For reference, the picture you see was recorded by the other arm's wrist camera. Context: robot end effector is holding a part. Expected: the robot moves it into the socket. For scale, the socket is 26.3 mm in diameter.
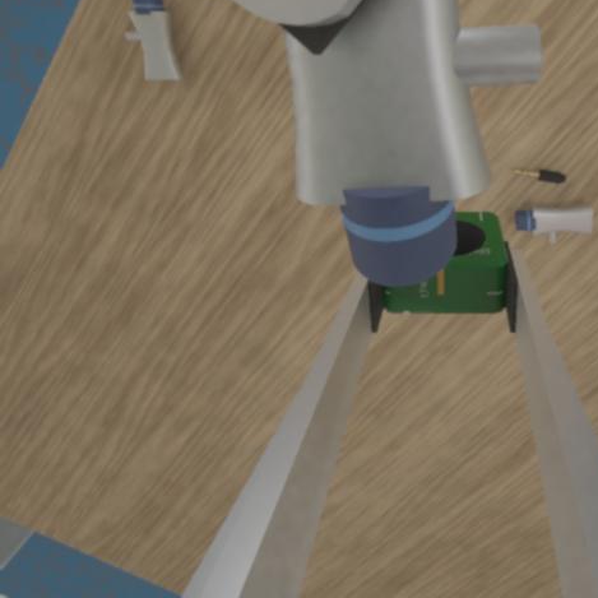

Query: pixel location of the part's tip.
(405, 247)
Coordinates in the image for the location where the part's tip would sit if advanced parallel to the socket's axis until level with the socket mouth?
(410, 354)
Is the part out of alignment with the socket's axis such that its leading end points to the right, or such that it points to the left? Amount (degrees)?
right, 4 deg
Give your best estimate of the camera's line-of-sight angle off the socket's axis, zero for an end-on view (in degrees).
59 deg
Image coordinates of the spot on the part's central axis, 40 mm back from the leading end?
(380, 70)
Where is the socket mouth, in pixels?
(452, 236)
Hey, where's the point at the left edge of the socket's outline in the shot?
(418, 237)
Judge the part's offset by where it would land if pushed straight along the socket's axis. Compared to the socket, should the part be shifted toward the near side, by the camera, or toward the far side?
Toward the far side, 53.2 mm.
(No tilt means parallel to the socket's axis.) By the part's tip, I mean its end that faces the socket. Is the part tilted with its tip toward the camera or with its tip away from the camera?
It's tilted 9° with its tip away from the camera.
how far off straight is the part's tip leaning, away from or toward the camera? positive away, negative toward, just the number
+9°
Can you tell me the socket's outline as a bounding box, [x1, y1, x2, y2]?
[418, 220, 485, 255]
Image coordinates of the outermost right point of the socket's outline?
(485, 235)
